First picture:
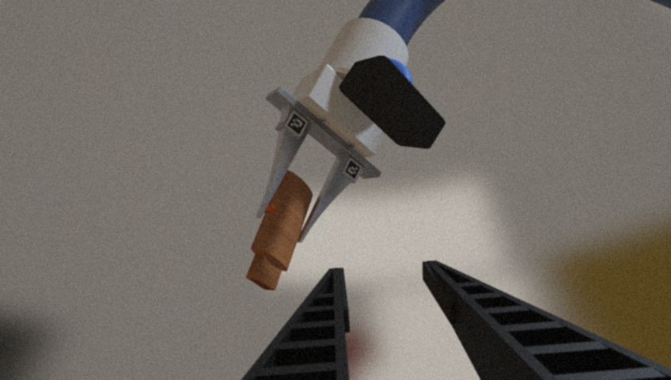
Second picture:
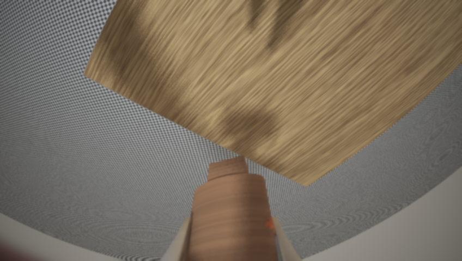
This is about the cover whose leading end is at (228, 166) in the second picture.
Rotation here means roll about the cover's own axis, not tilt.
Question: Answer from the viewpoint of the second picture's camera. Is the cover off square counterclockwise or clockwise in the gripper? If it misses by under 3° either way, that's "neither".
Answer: counterclockwise
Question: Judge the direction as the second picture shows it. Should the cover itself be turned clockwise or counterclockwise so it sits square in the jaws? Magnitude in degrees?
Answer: clockwise, 17.4°
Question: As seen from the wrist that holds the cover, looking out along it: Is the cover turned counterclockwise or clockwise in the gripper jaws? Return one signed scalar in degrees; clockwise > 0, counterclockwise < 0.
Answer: -17.4
